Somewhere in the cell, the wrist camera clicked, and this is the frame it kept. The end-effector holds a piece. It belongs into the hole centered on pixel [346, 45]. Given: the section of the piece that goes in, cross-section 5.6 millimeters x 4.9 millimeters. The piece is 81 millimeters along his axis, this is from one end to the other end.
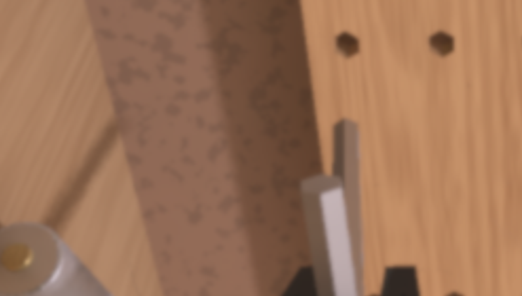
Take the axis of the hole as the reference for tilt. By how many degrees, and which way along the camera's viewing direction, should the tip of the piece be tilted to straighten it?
5° toward the camera
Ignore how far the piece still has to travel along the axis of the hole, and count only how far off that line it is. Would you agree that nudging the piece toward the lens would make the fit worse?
No
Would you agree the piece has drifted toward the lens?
No
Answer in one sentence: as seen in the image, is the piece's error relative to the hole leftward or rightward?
Its error is rightward.
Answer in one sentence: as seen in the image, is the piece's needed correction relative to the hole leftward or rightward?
Its needed correction is leftward.
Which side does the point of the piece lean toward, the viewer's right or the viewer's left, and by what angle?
The viewer's left, 4°
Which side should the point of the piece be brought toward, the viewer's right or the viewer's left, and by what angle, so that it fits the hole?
The viewer's right, 4°
